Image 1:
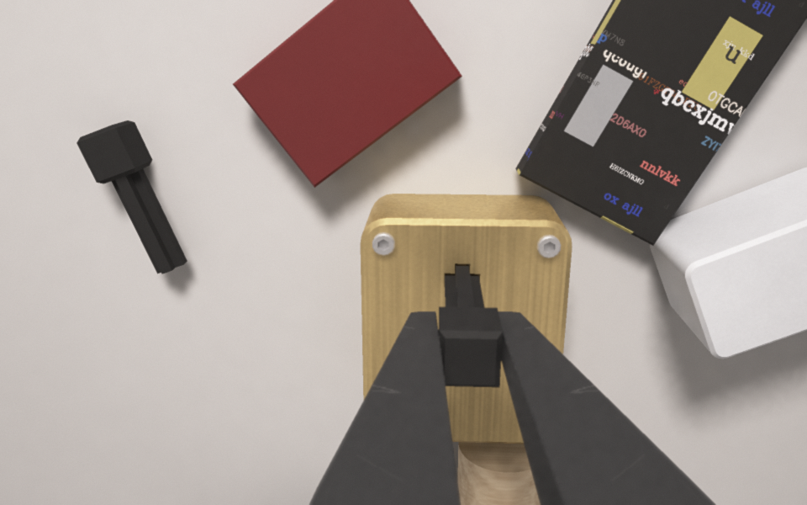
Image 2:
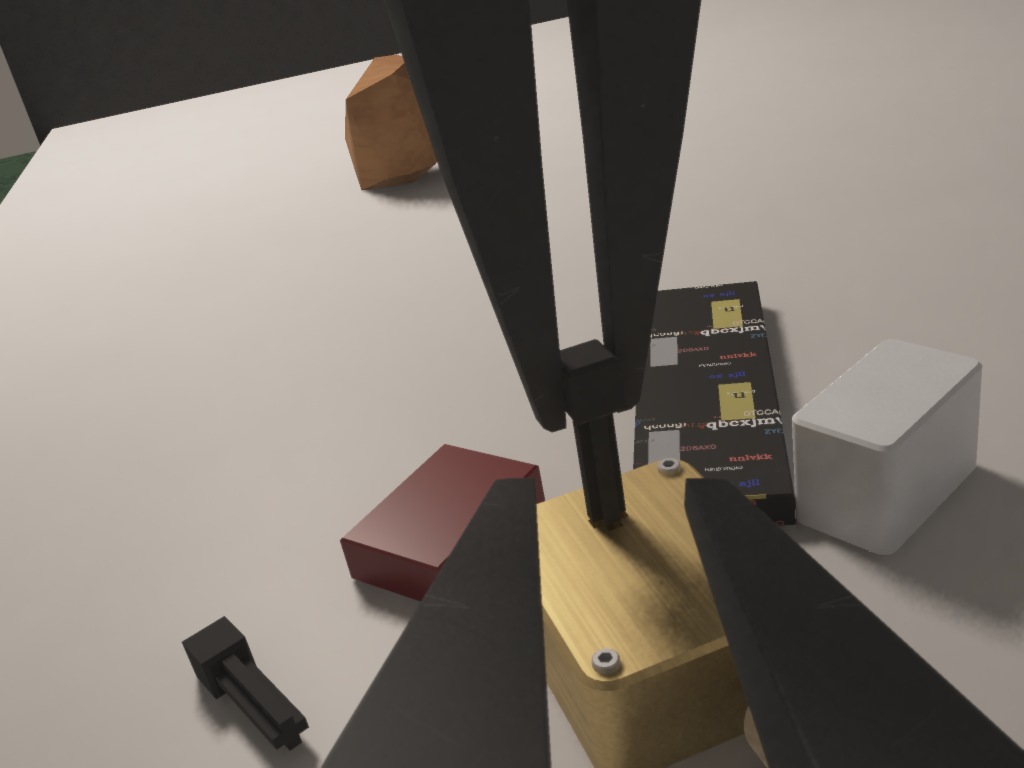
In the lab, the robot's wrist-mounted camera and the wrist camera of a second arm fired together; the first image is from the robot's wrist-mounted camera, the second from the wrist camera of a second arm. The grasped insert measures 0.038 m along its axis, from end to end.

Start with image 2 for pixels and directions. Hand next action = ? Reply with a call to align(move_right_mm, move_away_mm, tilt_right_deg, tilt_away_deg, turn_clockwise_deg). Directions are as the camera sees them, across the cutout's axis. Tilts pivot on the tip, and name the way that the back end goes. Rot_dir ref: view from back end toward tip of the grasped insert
align(0.2, -0.1, 0, 0, 0)
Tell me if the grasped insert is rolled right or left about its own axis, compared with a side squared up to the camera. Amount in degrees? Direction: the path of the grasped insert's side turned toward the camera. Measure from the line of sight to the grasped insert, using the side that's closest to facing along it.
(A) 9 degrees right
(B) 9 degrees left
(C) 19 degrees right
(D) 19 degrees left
C
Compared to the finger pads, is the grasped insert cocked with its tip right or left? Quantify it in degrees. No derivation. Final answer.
3 degrees right
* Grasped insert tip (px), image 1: (461, 281)
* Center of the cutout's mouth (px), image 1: (462, 280)
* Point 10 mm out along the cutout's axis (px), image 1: (463, 297)
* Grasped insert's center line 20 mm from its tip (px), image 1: (465, 318)
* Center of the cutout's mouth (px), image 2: (608, 518)
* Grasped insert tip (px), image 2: (606, 513)
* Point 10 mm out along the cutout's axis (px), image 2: (602, 479)
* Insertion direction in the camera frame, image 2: [0.17, 0.85, 0.49]
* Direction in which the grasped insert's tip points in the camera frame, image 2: [0.16, 0.86, 0.49]
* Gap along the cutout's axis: 1.2 mm
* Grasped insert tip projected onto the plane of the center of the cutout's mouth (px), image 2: (607, 517)
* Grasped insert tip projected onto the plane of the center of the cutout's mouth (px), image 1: (461, 279)
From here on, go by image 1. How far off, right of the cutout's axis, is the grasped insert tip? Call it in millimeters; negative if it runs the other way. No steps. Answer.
-0.1
